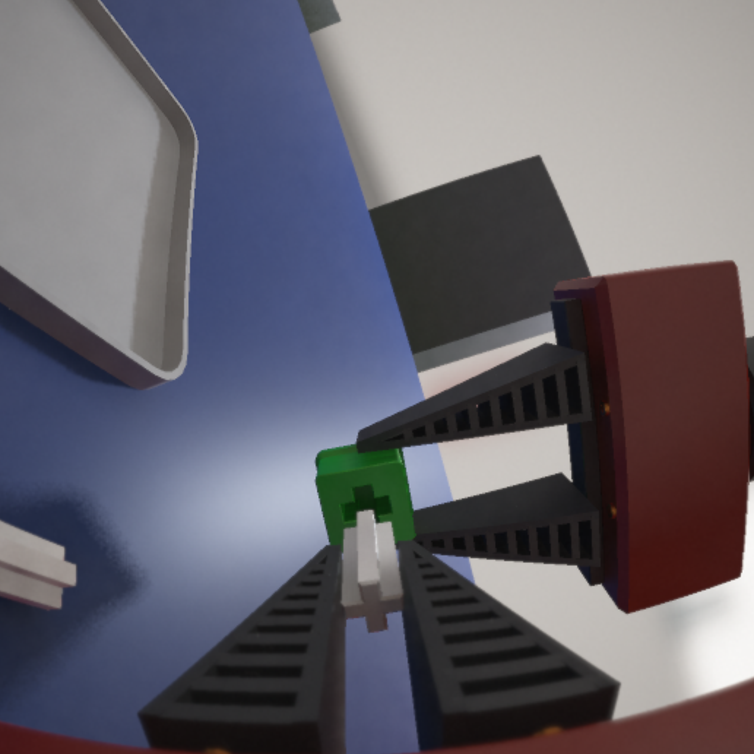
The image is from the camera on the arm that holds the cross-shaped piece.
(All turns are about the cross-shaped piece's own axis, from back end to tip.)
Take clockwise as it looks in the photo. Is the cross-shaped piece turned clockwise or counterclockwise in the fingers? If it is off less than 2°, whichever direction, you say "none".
Counterclockwise

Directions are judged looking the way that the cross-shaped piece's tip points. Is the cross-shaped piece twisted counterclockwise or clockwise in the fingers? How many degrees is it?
6° counterclockwise
